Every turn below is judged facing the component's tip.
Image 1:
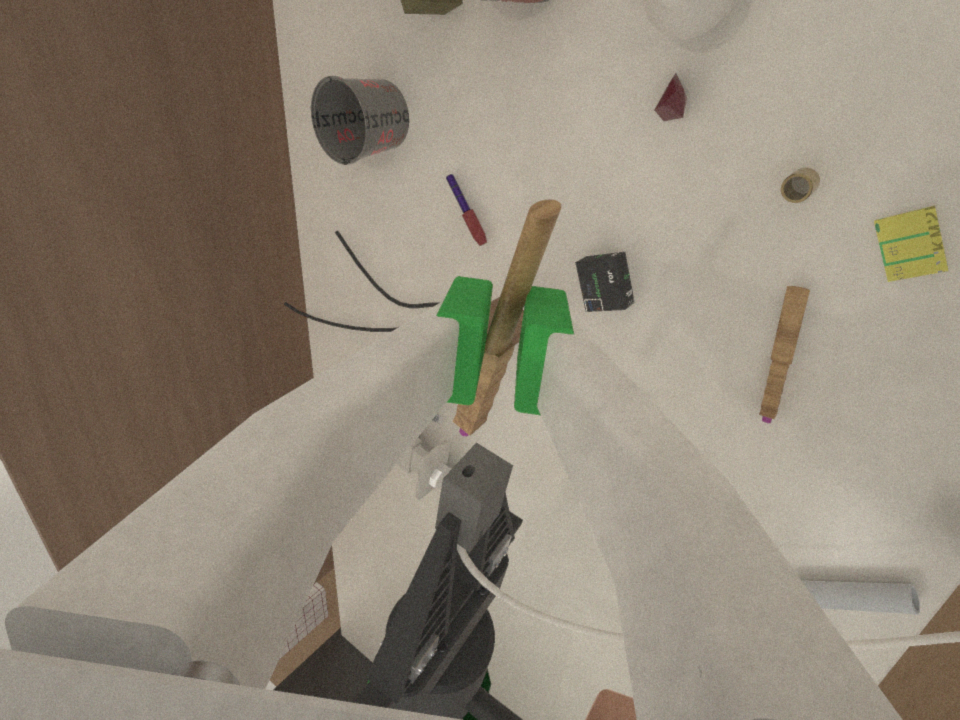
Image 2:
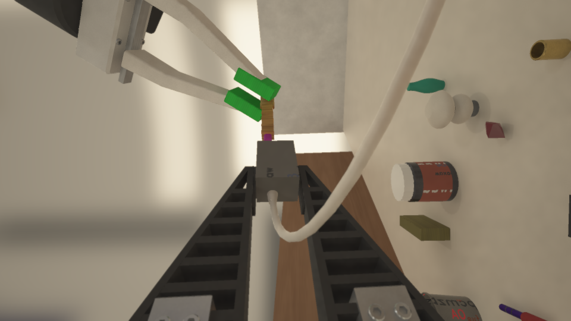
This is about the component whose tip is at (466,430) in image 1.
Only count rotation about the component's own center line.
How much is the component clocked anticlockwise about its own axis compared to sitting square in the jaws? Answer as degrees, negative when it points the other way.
31
